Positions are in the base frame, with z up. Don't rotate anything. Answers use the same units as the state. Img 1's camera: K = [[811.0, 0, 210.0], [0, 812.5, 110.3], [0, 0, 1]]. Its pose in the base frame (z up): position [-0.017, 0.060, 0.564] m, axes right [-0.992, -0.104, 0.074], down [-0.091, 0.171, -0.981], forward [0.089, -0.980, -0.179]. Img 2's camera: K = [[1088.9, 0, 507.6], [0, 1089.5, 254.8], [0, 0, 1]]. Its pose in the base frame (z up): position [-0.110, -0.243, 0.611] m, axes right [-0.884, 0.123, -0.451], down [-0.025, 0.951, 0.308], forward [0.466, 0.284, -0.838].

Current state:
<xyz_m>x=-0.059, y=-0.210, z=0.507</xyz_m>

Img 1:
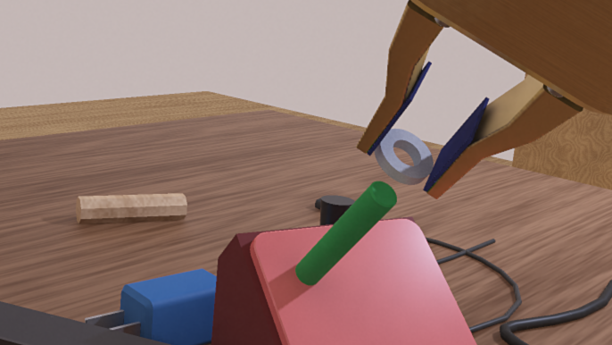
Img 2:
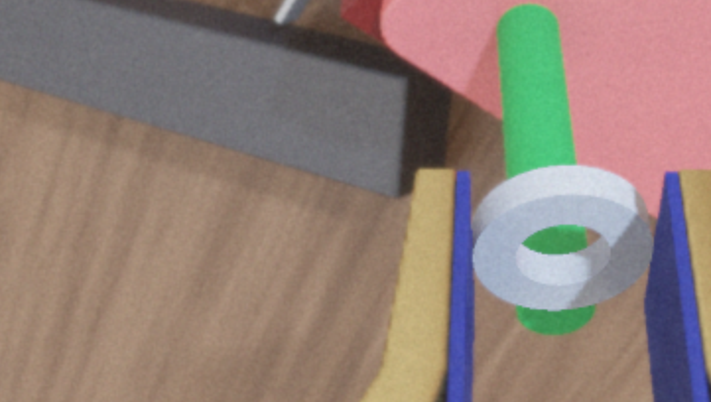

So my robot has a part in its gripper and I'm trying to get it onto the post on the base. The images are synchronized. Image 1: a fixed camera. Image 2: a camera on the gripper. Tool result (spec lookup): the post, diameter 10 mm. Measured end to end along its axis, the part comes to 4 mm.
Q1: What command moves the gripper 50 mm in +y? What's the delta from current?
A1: x=0.000, y=0.050, z=0.000
